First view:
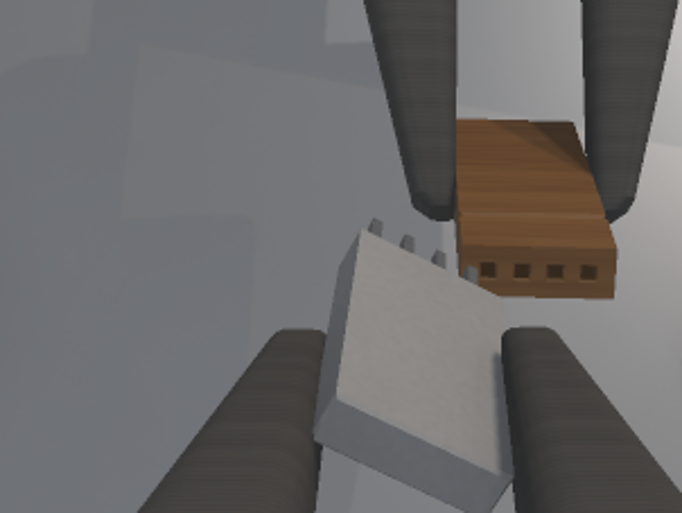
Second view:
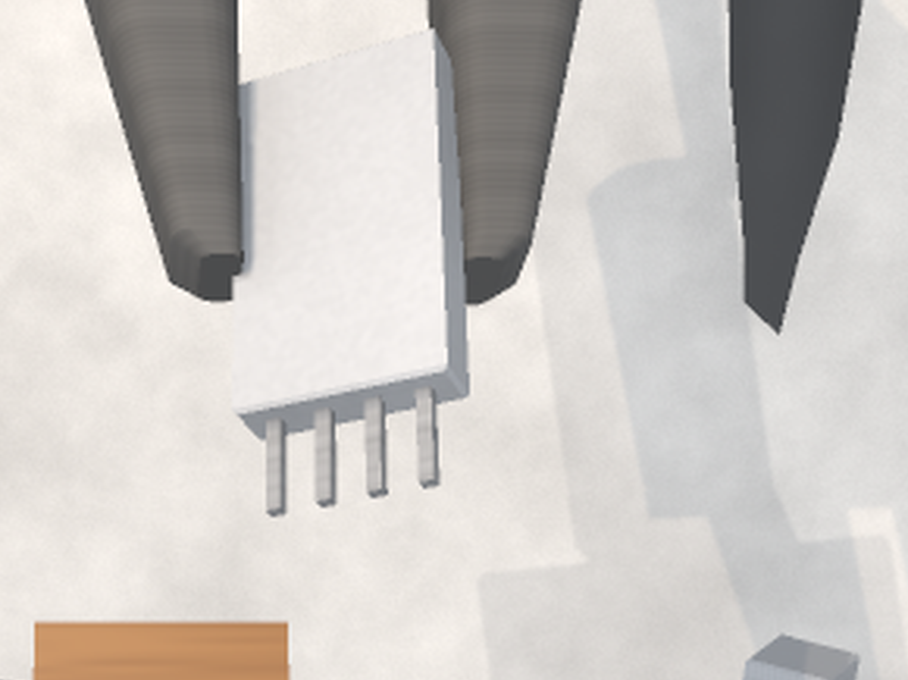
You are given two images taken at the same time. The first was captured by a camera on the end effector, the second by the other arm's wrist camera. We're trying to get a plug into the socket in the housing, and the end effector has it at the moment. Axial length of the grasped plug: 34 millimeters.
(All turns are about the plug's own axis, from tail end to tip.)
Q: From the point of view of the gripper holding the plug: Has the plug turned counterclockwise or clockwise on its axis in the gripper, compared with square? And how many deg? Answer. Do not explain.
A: 28 degrees clockwise
